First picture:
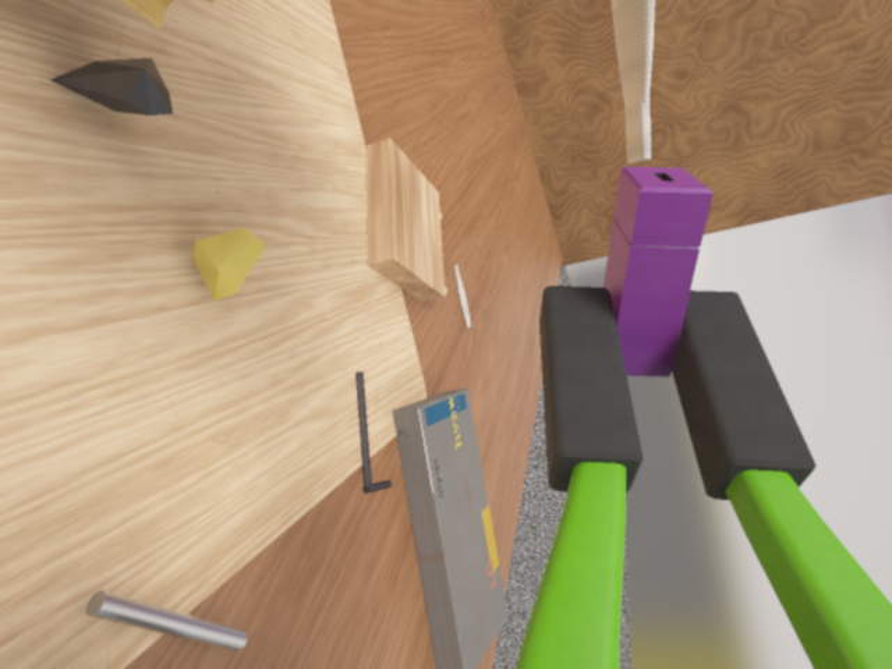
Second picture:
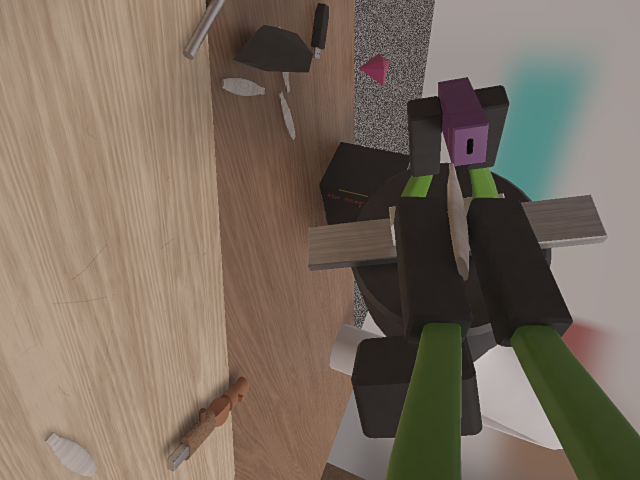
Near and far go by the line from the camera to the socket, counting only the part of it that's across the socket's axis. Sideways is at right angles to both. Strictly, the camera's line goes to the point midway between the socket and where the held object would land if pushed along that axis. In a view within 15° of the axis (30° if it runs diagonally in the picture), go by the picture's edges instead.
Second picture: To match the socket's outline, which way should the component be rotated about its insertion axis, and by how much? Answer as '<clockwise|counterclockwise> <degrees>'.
clockwise 11.7

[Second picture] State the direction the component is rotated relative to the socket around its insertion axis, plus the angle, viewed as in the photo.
counterclockwise, 11.7°

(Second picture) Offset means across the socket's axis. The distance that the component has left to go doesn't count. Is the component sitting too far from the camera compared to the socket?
Yes

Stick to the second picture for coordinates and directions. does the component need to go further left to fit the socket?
no

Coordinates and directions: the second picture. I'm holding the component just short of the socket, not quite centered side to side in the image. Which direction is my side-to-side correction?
Rightward.

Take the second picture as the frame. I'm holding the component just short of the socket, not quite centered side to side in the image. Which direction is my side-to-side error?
Leftward.

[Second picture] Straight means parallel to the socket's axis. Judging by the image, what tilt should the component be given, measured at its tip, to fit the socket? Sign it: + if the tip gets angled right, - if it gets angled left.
-2.5°

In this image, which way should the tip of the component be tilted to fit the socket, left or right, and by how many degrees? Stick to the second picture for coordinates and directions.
Left, 2.5 degrees

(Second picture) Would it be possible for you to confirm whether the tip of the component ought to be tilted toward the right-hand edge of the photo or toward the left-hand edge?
It ought to be tilted toward the left-hand edge.

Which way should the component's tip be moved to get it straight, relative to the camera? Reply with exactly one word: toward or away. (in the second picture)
toward

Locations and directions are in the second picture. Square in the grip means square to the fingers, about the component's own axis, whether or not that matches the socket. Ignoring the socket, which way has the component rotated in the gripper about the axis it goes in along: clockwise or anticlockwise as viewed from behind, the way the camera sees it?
anticlockwise

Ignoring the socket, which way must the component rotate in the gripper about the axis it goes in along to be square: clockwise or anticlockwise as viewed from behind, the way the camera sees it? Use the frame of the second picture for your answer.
clockwise
